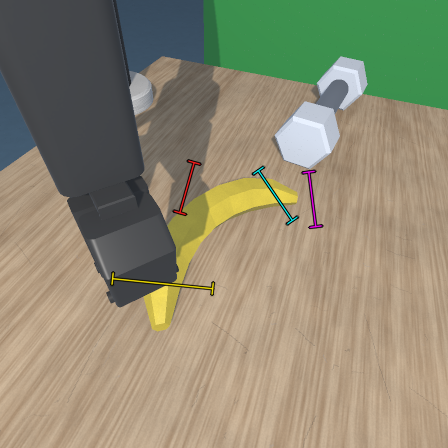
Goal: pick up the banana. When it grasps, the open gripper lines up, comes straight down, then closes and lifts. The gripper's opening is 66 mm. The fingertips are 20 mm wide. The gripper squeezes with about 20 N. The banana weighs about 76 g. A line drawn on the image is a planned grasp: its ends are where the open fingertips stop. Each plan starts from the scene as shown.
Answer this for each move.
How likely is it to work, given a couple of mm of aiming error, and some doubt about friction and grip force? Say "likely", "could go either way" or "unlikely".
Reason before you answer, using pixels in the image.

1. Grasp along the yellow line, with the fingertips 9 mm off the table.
Open fingertips: (112, 278) and (212, 288)
Way in: clear.
The fingers overlap it by 15 mm from their tips.
Width at the pads: 26 mm
Once gripped, the pads press on it about 5° from head-on.
Weight: about 76 g
Center of mass: (210, 223), 61 mm horizontally from the middle of where it's gripped
The pads can hold that.
Answer: likely

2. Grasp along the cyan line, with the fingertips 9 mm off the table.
Open fingertips: (258, 170) and (292, 220)
Way in: clear.
The fingers overlap it by 14 mm from their tips.
Width at the pads: 25 mm
Once gripped, the pads press on it about 5° from head-on.
Weight: about 76 g
Center of mass: (210, 223), 65 mm horizontally from the middle of where it's gripped
The pads can hold that.
Answer: likely
